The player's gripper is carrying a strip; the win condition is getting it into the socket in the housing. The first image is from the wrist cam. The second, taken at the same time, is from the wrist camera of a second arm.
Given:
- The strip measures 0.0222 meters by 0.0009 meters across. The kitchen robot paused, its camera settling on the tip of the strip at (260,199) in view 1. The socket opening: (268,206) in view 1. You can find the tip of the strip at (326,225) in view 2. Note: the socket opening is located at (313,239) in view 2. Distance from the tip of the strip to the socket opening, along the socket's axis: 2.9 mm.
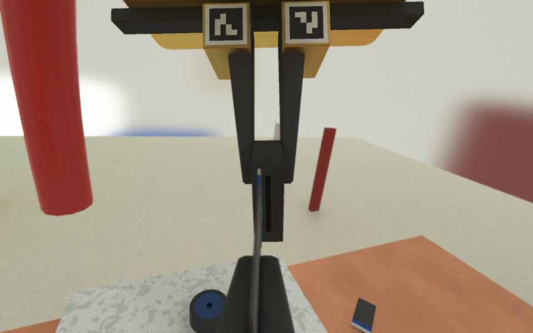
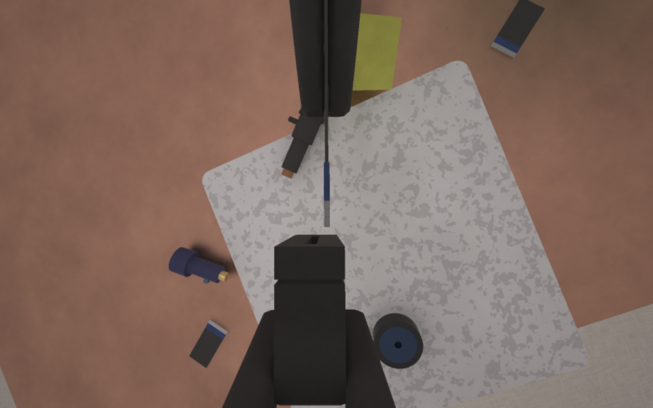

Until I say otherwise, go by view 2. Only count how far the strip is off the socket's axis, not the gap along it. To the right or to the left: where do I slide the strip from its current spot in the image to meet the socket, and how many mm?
To the left, 2.6 mm

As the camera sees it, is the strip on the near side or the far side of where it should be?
the near side

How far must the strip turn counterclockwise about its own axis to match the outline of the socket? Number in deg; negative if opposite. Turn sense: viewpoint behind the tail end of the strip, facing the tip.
0

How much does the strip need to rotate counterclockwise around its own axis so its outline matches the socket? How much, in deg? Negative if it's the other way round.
0
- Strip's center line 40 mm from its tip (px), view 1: (255,322)
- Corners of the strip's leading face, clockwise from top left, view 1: (257,168), (260,168), (262,226), (259,226)
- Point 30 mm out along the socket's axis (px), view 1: (269,279)
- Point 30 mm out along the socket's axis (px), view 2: (313,96)
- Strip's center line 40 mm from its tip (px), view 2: (325,21)
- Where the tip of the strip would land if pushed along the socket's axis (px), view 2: (326,240)
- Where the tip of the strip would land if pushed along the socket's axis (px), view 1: (260,194)

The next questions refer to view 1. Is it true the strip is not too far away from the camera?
Yes

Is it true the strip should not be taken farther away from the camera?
No

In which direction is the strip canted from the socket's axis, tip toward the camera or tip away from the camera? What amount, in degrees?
0°
